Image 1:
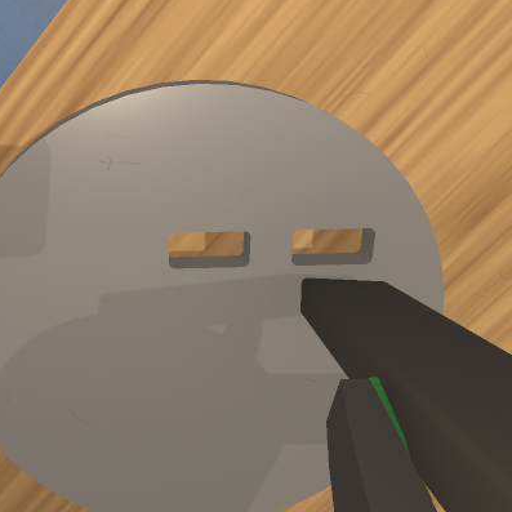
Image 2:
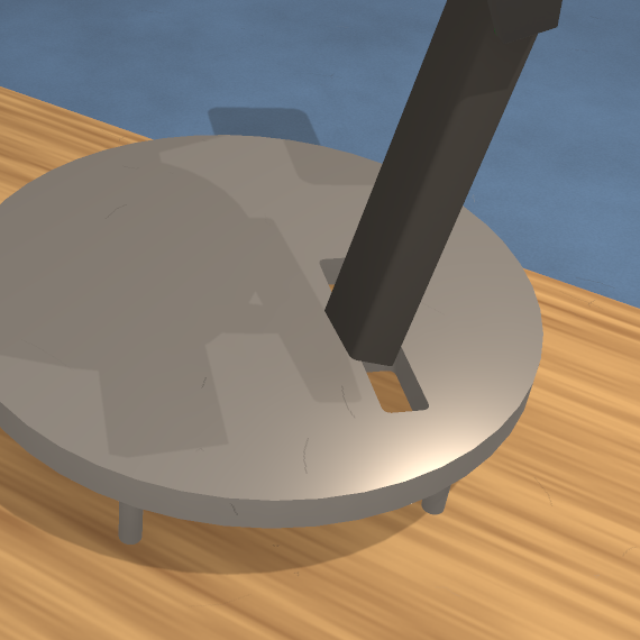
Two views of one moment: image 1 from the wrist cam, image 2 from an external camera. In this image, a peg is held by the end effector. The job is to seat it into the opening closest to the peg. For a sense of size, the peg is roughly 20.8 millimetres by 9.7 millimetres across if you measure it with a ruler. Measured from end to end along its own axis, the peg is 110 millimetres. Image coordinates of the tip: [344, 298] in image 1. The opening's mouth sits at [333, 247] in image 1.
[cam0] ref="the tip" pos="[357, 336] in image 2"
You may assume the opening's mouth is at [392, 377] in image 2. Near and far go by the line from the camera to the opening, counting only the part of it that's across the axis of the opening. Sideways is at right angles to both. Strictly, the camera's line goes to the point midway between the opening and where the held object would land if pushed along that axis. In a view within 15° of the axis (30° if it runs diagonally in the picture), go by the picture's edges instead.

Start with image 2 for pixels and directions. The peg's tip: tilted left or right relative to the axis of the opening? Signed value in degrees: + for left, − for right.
11
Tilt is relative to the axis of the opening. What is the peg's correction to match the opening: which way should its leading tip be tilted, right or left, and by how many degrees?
Right, 11 degrees
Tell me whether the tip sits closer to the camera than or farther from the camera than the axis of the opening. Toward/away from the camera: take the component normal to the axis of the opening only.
closer
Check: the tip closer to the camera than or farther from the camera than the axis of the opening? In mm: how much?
3 mm closer
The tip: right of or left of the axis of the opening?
left
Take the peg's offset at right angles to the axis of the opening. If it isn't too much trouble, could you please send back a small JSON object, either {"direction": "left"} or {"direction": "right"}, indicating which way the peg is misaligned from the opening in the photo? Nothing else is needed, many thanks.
{"direction": "left"}
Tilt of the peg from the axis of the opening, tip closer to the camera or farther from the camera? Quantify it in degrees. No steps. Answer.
15° closer
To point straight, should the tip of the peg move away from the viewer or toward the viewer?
away
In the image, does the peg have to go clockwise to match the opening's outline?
No.
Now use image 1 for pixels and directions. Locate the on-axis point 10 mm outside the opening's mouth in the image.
[347, 262]
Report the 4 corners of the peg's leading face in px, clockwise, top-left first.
[301, 277], [389, 281], [387, 320], [300, 315]
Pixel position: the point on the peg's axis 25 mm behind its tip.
[370, 321]
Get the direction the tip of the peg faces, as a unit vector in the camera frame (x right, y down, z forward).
[0.16, -0.04, 0.99]
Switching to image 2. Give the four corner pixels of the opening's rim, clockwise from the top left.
[355, 346], [399, 343], [431, 409], [384, 413]
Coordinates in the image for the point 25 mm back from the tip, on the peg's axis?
[402, 228]
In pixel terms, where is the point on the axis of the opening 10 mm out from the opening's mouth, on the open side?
[399, 341]
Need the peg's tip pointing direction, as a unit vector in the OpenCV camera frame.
[-0.27, 0.84, 0.46]
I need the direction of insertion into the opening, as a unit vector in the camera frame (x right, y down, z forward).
[-0.03, 0.77, 0.64]
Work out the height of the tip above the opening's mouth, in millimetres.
12
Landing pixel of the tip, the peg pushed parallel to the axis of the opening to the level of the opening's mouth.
[350, 378]
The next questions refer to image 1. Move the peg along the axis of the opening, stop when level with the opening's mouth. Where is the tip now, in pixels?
[328, 278]
